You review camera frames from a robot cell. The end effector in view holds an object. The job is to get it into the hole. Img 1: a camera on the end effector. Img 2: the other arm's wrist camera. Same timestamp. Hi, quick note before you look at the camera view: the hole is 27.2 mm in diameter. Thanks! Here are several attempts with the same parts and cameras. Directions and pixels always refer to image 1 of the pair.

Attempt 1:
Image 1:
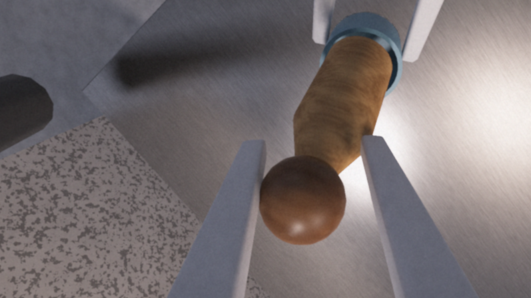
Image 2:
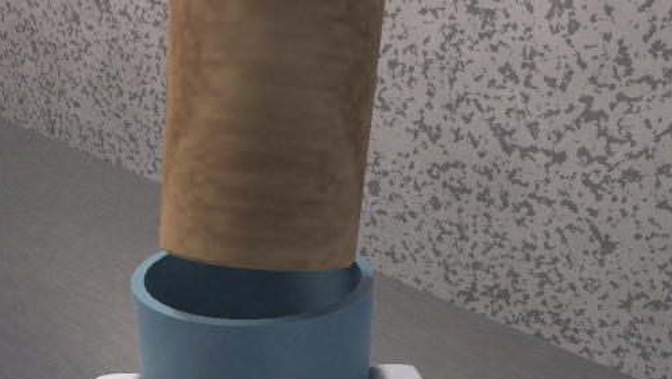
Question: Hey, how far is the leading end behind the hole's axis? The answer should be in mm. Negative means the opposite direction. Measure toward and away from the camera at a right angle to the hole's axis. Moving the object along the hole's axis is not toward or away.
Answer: -3

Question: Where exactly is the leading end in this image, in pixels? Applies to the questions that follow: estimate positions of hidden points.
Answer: [359, 65]

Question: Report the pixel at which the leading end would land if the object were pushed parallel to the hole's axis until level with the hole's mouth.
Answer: [359, 61]

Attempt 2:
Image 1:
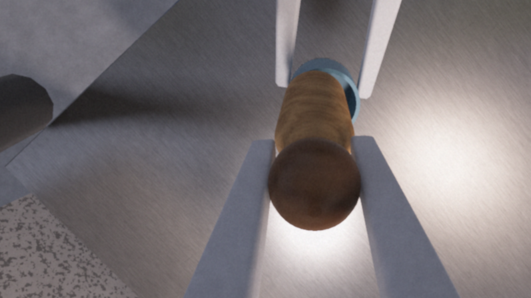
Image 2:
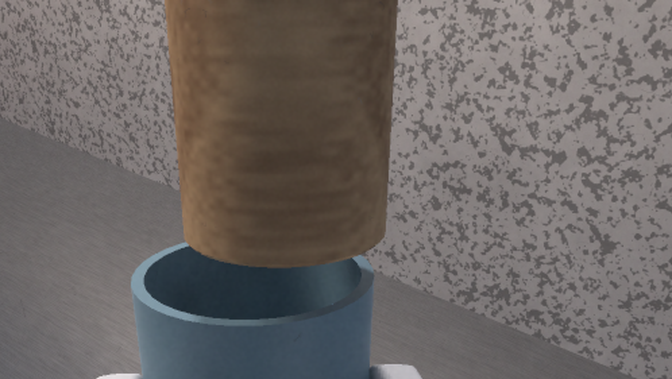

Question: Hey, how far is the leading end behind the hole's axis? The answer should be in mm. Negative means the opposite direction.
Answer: -4

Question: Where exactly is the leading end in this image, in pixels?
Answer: [314, 99]

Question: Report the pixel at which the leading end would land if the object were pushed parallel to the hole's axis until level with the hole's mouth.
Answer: [314, 95]
